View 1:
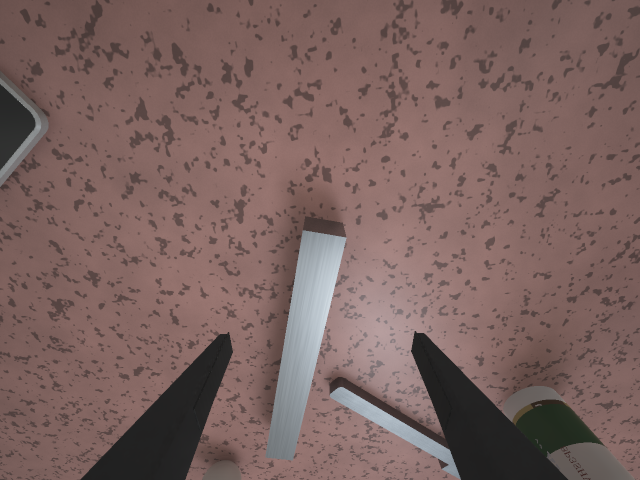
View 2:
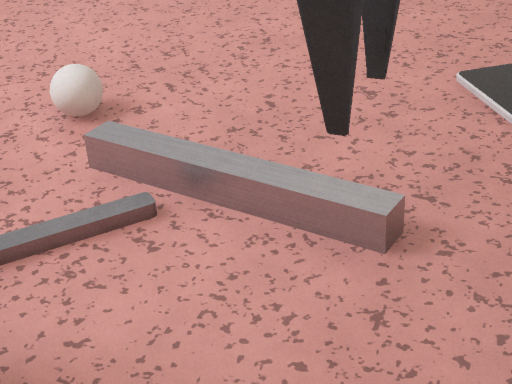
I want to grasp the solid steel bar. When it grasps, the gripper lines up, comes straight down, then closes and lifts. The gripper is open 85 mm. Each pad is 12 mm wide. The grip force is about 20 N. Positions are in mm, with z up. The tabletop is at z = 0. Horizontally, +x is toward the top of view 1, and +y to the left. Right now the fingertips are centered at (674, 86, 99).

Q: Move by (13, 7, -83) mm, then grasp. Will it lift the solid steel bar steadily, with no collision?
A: No
